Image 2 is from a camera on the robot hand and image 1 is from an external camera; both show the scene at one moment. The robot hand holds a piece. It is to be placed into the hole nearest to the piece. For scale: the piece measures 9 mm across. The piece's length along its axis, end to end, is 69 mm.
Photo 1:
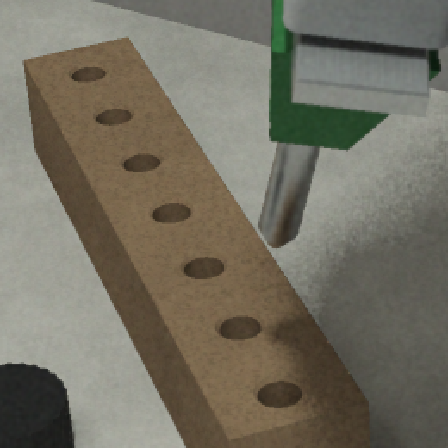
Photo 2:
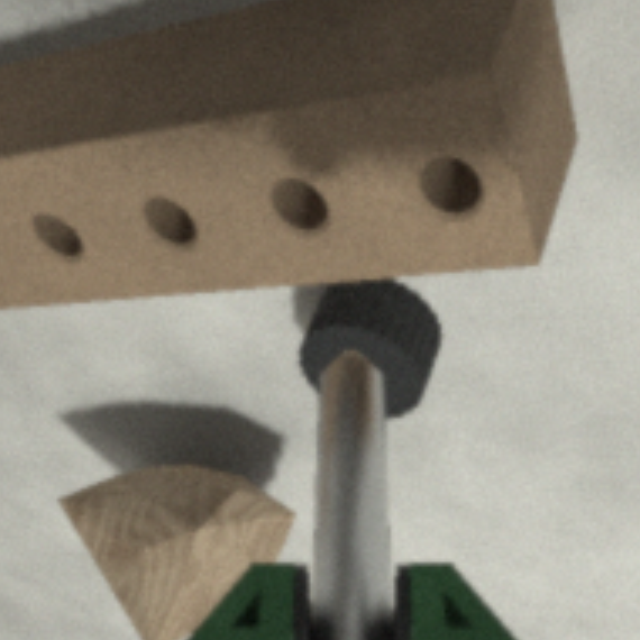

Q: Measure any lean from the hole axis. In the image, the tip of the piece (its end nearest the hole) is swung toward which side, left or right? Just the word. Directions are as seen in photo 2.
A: left

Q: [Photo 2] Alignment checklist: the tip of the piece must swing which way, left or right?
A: right

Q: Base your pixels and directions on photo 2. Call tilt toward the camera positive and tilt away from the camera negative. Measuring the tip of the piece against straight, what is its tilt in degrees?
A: -17°

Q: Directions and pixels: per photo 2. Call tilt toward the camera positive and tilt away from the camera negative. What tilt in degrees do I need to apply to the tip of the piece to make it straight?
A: +17°

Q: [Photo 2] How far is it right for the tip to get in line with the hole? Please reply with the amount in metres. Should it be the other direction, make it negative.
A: 0.0041
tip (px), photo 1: x=275, y=241
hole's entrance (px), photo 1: x=279, y=391
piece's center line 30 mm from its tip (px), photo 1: x=297, y=153
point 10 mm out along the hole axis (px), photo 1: x=276, y=356
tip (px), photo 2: x=351, y=362
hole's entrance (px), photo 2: x=448, y=190
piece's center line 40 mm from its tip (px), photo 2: x=352, y=580
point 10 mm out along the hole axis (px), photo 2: x=431, y=234
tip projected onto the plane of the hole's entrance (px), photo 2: x=424, y=178
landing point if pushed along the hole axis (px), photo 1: x=284, y=380

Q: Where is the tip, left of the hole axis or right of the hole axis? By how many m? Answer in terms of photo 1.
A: right, 0.0014 m

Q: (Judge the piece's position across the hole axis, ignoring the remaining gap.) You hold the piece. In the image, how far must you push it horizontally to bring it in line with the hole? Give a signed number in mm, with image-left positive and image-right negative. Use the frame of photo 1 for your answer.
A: +1.4 mm
